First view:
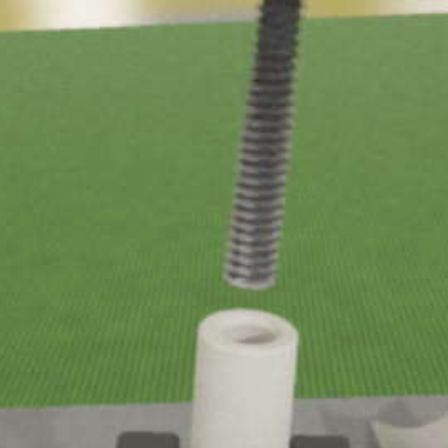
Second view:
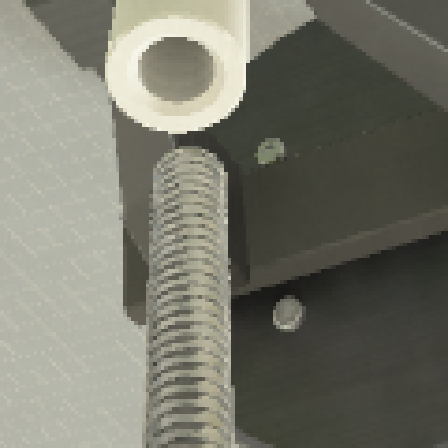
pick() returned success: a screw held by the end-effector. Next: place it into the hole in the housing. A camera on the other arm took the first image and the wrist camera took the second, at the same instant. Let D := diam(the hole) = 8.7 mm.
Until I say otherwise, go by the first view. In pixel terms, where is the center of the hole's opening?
(248, 328)
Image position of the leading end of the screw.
(249, 280)
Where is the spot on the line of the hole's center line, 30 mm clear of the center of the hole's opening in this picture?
(262, 143)
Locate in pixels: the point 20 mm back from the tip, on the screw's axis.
(264, 148)
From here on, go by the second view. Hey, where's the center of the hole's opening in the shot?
(175, 75)
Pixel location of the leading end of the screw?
(189, 175)
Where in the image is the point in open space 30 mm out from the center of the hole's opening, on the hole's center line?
(159, 260)
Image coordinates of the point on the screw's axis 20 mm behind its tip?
(188, 308)
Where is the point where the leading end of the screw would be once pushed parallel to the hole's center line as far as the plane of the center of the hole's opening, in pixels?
(193, 118)
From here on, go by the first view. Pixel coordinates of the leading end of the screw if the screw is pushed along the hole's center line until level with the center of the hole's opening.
(244, 345)
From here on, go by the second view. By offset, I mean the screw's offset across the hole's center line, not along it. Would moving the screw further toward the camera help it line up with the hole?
Yes
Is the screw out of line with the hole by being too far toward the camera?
No
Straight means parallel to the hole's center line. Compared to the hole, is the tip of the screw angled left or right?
Left.
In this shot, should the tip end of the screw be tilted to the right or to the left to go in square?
It should be tilted to the right.
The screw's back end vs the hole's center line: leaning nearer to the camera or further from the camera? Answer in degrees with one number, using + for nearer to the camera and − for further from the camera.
1
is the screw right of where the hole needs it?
yes
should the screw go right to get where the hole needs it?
no
